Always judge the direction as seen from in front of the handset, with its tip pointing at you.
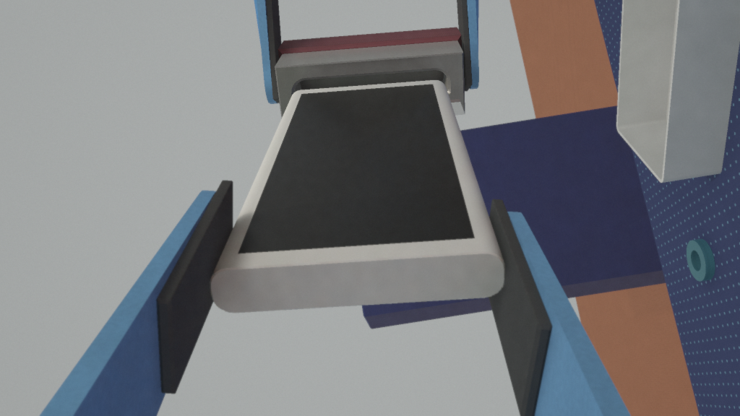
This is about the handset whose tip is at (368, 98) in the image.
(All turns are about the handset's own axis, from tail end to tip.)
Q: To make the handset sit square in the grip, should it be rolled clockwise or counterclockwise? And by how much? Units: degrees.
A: 9° counterclockwise

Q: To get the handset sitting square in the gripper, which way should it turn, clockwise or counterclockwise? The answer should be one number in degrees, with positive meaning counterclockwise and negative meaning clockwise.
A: 9
